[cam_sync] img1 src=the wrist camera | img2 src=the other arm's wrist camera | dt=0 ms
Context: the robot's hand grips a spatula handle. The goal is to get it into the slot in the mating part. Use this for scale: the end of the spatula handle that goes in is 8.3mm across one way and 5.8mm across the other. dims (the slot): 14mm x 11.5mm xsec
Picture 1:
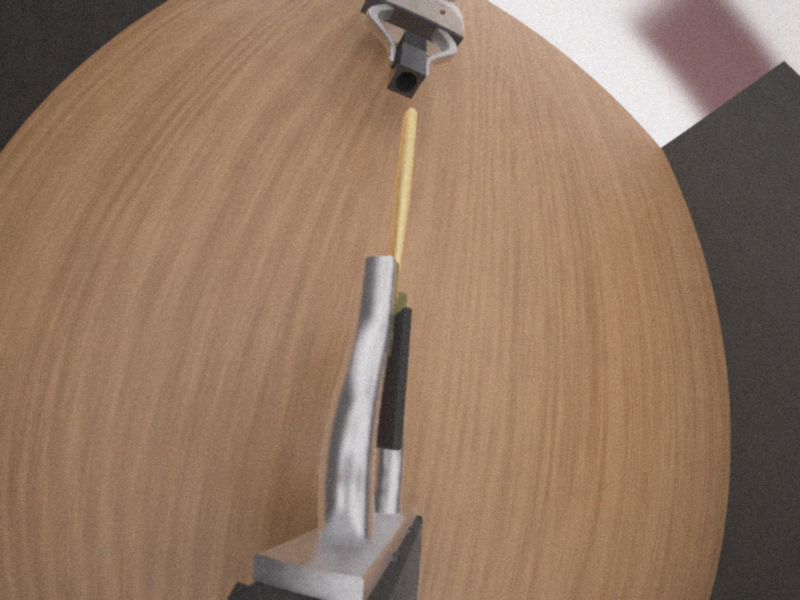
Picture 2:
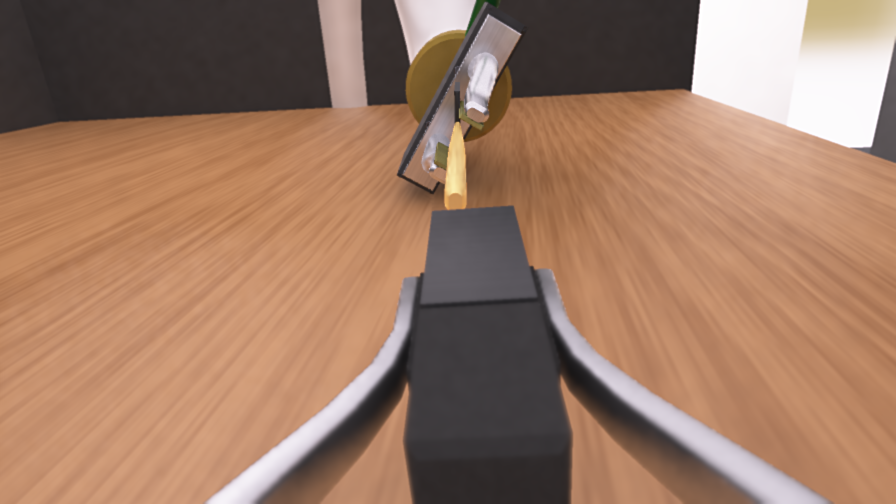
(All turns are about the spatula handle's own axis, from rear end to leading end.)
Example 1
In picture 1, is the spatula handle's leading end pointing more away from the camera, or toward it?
Away
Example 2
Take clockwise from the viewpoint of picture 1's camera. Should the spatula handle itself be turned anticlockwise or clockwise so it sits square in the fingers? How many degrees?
Anticlockwise, 30 degrees
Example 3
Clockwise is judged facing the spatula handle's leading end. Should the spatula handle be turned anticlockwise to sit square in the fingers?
No
